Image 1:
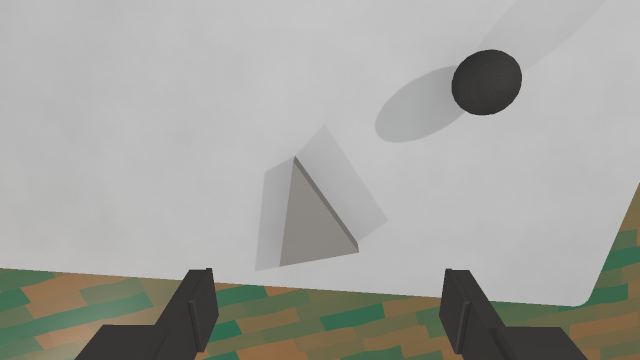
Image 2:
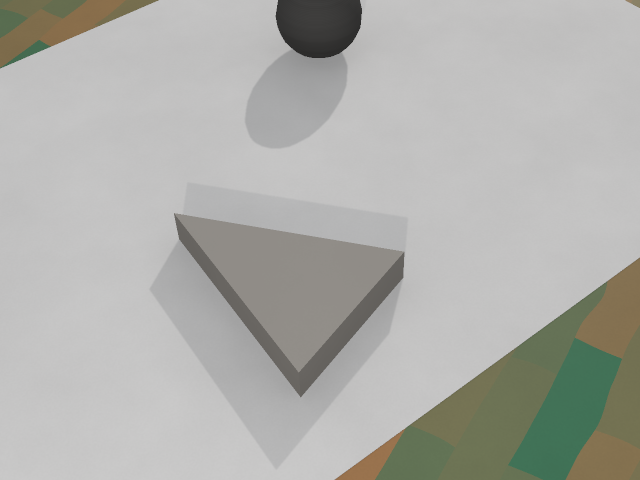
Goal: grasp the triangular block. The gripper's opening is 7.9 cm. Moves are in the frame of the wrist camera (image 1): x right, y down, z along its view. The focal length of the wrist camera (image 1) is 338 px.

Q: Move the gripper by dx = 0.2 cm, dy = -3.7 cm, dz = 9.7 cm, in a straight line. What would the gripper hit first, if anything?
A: Nothing

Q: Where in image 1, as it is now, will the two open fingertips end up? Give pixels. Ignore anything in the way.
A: (265, 183) and (389, 183)

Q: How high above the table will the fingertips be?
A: 6.3 cm
